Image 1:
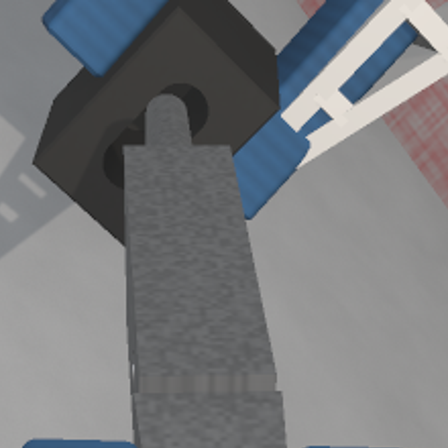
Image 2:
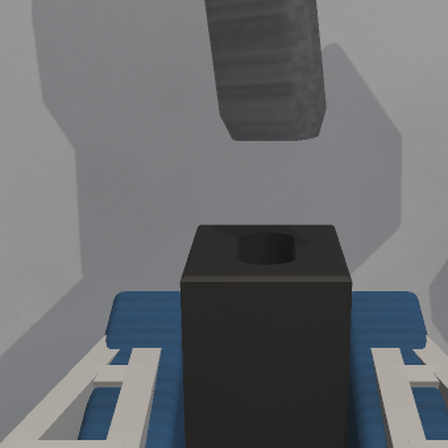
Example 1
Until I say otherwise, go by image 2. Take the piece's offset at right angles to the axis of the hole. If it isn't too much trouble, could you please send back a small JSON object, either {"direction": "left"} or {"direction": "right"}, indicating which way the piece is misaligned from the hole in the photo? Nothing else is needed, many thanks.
{"direction": "right"}

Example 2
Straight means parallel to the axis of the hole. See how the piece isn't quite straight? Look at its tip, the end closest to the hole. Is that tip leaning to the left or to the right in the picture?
Right

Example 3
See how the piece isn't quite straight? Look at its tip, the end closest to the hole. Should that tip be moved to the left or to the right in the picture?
Left

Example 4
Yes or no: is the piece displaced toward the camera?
Yes

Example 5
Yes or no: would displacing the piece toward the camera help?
No

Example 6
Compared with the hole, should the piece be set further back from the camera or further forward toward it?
Further back
